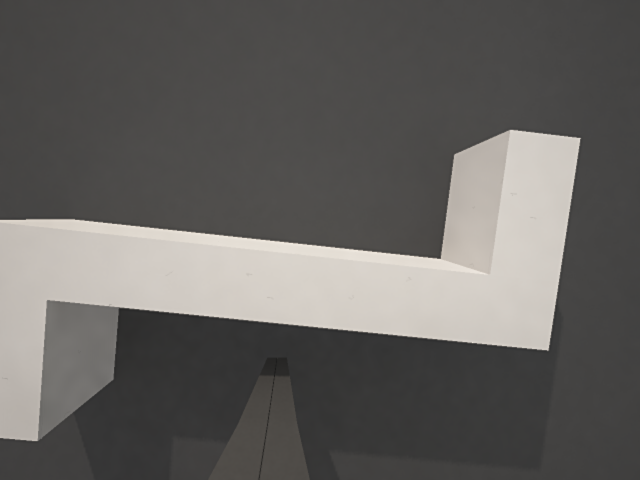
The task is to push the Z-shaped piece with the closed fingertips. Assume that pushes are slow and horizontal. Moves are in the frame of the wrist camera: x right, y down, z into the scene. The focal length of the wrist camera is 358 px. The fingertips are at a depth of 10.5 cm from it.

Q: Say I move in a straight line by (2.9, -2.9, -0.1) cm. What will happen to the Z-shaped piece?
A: It slides, and turns counterclockwise by about 10° (seen from above).
